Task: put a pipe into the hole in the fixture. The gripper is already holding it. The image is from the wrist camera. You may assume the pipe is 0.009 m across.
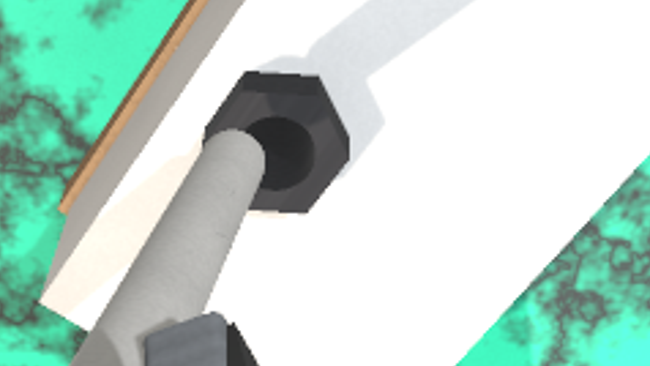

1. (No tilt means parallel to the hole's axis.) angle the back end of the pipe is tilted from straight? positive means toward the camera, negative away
+10.2°

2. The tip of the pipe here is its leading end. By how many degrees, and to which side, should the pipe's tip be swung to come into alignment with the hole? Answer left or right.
5.0 degrees, left

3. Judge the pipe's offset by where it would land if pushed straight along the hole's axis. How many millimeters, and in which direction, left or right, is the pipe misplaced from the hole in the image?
5.8 mm, left

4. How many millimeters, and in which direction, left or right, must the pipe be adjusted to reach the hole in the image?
5.8 mm, right

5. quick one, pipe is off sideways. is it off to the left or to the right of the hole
to the left

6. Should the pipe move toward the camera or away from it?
away
